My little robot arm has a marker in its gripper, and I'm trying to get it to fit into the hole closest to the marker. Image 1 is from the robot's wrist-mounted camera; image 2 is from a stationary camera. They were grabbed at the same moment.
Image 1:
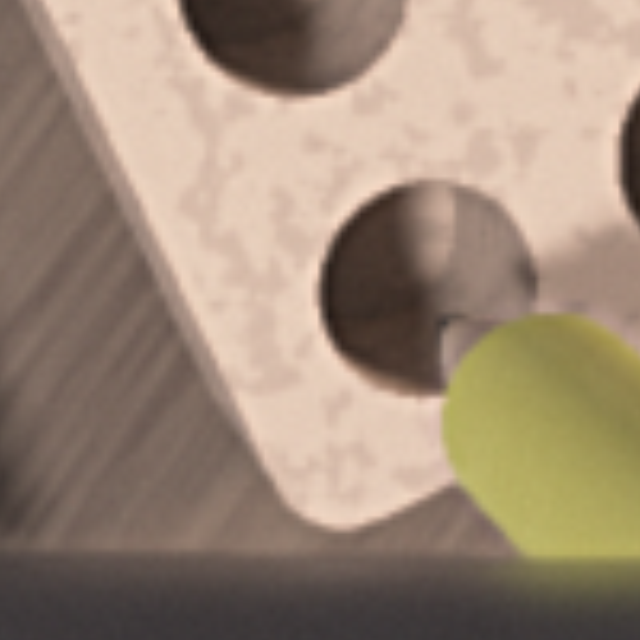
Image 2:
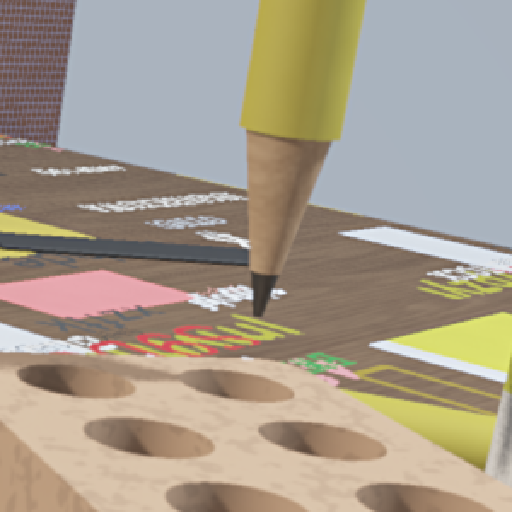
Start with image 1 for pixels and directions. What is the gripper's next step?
Shift the marker 0.0014 m to the right. Then guide it straight in.
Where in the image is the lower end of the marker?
[446, 322]
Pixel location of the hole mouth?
[428, 290]
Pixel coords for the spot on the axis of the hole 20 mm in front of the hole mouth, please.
[496, 352]
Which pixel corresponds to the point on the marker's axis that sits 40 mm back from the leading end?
[604, 472]
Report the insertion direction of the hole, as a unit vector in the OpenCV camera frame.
[-0.38, -0.32, 0.87]
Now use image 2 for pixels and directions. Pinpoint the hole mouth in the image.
[236, 385]
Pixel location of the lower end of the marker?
[257, 316]
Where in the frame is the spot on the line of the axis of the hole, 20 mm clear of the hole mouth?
[258, 254]
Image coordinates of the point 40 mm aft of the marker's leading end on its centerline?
[305, 40]
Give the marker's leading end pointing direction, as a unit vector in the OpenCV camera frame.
[-0.11, 0.94, 0.31]
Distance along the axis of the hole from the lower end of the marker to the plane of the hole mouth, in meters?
0.0108 m
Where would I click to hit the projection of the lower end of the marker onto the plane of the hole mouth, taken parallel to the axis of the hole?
[245, 386]
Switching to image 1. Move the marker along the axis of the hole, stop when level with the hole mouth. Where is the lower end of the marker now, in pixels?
[411, 290]
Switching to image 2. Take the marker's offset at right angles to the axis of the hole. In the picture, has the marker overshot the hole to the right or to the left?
It has overshot to the right.
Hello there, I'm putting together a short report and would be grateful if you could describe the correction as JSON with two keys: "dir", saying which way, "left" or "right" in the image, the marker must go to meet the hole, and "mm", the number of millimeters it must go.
{"dir": "left", "mm": 1.4}
